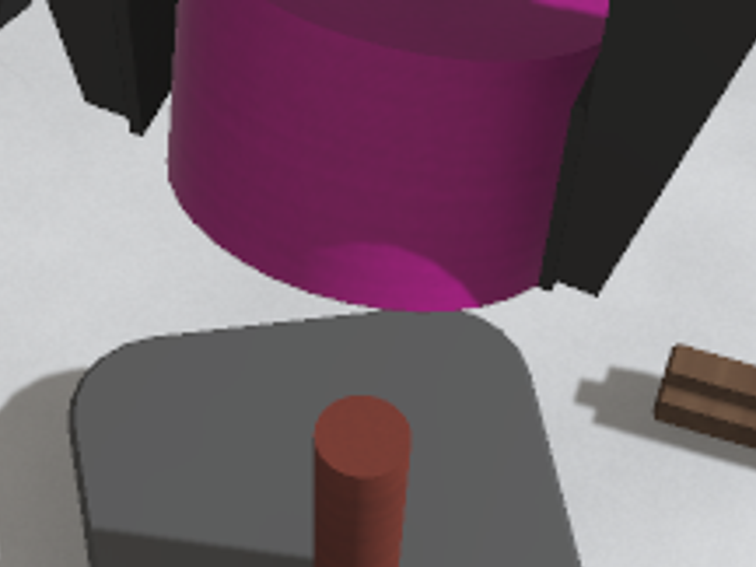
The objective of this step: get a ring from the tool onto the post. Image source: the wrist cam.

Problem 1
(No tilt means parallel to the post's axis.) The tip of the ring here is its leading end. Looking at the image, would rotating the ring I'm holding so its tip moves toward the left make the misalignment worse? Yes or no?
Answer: Yes
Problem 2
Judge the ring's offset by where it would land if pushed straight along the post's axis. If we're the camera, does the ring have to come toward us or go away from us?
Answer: toward us
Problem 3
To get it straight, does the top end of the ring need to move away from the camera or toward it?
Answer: Toward
